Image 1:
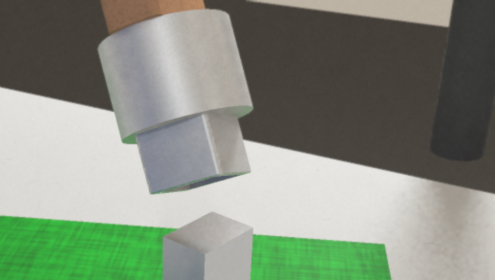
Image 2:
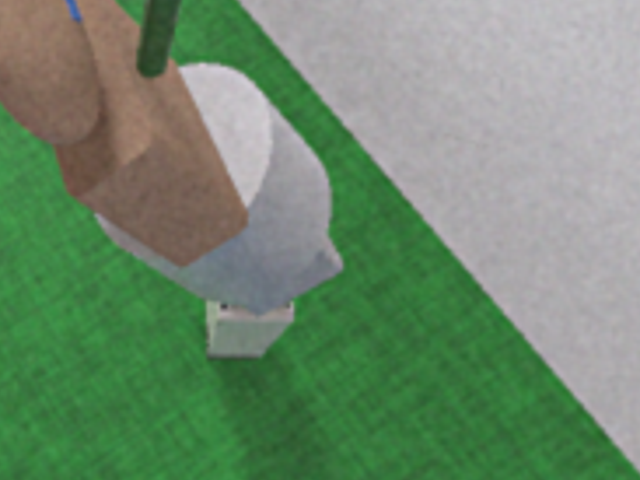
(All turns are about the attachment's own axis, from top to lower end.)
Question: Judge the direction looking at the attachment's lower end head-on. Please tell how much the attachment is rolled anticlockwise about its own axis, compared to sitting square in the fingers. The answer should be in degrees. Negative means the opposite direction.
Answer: -15

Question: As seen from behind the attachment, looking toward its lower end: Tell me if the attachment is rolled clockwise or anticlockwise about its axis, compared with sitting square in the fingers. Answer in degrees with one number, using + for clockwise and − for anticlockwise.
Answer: -15
